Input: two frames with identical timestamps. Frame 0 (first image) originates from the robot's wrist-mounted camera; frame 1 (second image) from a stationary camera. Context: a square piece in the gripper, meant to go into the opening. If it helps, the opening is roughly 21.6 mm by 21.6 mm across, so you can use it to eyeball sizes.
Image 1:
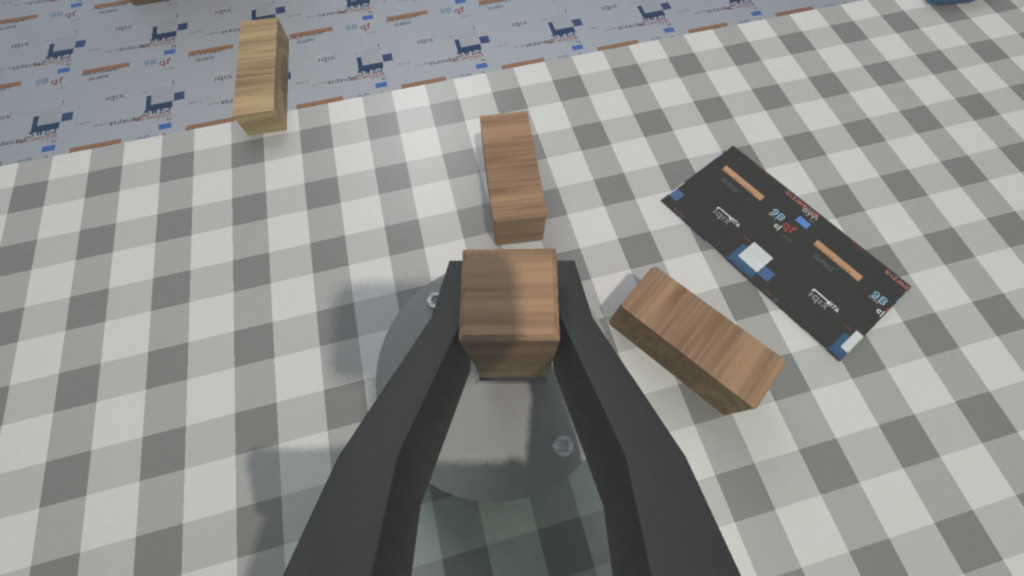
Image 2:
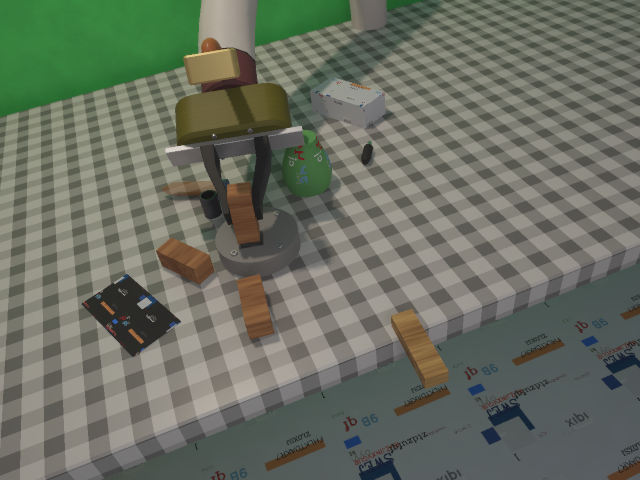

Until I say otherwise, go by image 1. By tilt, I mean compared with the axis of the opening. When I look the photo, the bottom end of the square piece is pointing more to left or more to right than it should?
right
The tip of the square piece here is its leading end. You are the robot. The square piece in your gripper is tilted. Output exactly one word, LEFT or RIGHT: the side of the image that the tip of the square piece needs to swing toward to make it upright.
LEFT
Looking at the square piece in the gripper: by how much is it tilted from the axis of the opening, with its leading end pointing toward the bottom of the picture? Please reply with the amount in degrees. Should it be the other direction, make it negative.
-2
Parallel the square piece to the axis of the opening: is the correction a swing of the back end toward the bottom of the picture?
No
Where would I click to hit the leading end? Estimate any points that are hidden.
(515, 345)
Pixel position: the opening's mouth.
(510, 348)
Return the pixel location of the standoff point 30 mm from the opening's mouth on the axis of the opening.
(510, 322)
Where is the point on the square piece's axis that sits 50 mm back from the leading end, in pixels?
(509, 298)
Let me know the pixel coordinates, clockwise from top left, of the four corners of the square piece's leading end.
(487, 318), (542, 318), (544, 374), (486, 374)
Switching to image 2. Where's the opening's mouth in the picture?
(251, 238)
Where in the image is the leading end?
(248, 236)
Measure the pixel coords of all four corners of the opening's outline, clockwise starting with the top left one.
(240, 233), (261, 229), (262, 244), (240, 248)
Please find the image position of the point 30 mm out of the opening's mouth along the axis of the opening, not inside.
(244, 214)
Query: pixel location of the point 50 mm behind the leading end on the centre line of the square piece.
(239, 193)
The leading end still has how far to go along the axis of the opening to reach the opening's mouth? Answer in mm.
3.6 mm
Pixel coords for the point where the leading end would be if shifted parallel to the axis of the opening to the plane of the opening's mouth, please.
(249, 239)
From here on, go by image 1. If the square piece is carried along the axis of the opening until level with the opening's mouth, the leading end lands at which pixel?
(515, 348)
